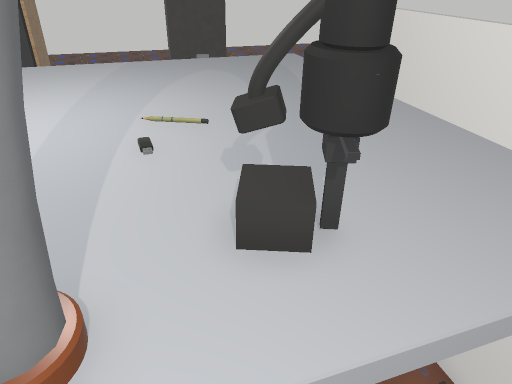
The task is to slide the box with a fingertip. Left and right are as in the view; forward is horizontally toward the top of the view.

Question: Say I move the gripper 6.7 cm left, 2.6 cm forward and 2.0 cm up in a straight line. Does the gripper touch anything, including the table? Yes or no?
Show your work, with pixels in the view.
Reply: Path of the gripper's tip: (328, 227) to (258, 194)
Height above the table: 0.4 cm to 2.4 cm
After 1.2 cm, a finger hits the box at (312, 179).
Answer: Yes
